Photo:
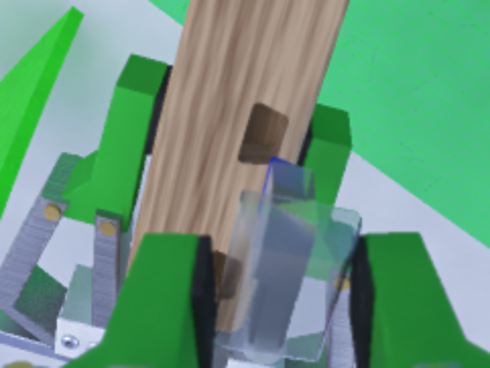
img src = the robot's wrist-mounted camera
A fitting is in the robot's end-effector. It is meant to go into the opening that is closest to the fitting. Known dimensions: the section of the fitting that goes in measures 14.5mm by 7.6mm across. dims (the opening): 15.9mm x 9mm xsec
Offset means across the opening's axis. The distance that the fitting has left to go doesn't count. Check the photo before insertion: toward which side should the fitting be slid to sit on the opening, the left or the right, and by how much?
The left, 3.9 mm
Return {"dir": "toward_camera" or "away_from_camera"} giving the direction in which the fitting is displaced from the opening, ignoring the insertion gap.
{"dir": "away_from_camera"}
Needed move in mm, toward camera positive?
6.0 mm
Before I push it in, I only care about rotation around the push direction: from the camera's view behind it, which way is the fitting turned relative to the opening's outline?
Counterclockwise
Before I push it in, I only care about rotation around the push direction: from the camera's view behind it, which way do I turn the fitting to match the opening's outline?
Clockwise
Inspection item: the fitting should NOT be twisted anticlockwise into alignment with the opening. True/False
True
